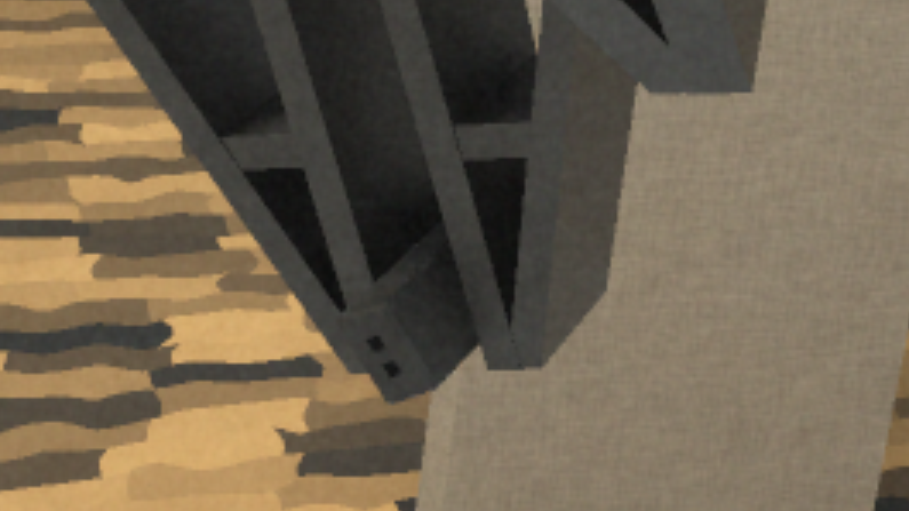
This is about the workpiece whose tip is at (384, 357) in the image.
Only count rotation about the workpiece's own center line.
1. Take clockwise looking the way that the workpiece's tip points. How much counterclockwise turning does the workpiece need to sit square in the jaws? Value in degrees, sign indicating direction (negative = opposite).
18.2

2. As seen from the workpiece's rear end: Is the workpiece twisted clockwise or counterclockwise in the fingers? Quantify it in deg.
18.2° clockwise

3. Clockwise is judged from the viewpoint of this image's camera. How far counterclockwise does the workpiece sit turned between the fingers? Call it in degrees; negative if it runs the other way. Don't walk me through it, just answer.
18.2
